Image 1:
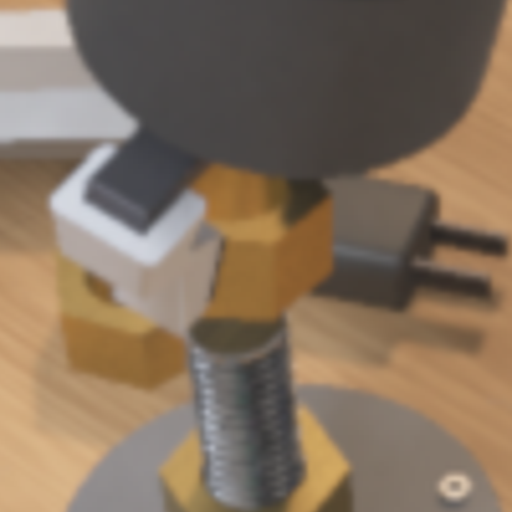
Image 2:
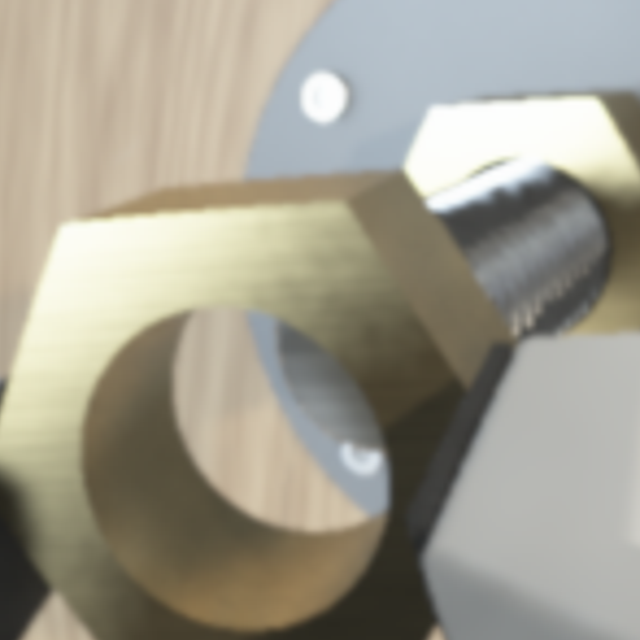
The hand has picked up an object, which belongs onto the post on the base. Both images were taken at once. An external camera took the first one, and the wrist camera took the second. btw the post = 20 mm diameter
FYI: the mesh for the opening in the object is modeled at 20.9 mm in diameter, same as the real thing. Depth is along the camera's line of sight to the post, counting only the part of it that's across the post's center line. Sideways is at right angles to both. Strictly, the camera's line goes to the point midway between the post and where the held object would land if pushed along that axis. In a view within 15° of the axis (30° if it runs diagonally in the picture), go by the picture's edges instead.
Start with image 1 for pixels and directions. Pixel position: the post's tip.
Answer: x=235, y=320
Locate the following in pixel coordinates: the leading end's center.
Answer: x=229, y=267
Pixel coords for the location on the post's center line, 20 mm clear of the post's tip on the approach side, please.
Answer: x=225, y=241
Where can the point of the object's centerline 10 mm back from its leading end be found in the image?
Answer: x=229, y=221
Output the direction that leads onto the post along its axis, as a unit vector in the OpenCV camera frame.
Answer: [0.04, 0.67, 0.74]
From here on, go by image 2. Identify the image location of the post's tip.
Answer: x=373, y=345
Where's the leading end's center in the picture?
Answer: x=302, y=396
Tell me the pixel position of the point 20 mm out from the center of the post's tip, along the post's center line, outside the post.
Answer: x=261, y=422
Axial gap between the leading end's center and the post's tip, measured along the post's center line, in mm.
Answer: 13.6 mm
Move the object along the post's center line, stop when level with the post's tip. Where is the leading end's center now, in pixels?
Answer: x=375, y=347
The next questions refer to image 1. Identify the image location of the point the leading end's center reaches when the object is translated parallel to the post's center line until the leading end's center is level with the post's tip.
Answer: x=236, y=320
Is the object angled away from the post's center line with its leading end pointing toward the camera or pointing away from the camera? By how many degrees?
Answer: 8 deg toward
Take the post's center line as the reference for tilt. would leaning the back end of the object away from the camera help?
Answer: no
